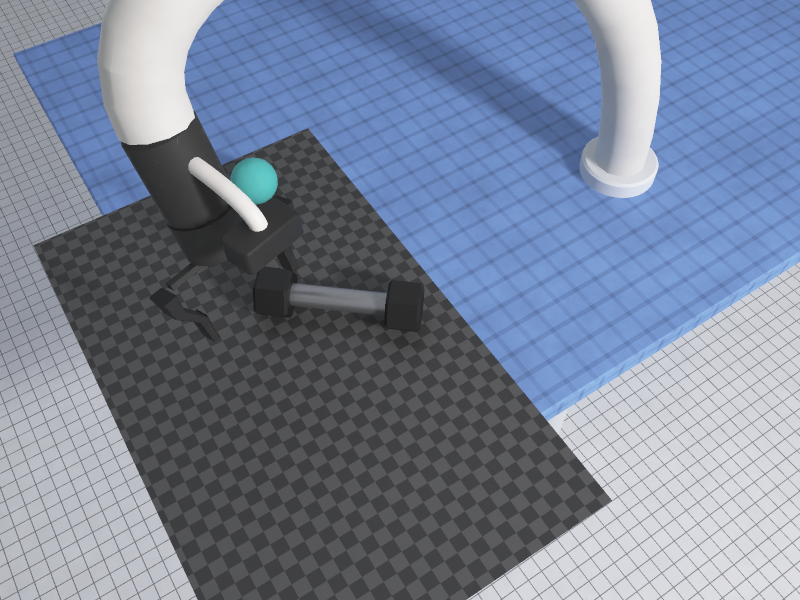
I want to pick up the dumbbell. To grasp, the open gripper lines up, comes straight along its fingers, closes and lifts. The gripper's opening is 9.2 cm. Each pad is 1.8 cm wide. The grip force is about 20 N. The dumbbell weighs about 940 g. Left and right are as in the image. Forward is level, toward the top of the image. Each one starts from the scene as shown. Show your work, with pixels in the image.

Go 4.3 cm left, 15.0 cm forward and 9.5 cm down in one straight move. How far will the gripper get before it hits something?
Path of the gripper's tip: [252, 301] to [242, 239]
Height above the table: 10.1 cm to 0.6 cm
After 17.6 cm, a finger hits the ball at [266, 179].
Answer: About 17.6 cm

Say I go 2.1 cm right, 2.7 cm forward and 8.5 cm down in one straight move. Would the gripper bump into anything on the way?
Path of the gripper's tip: [252, 301] to [290, 326]
Height above the table: 10.1 cm to 1.6 cm
After 6.7 cm, a finger hits the dumbbell at [307, 288].
Answer: Yes
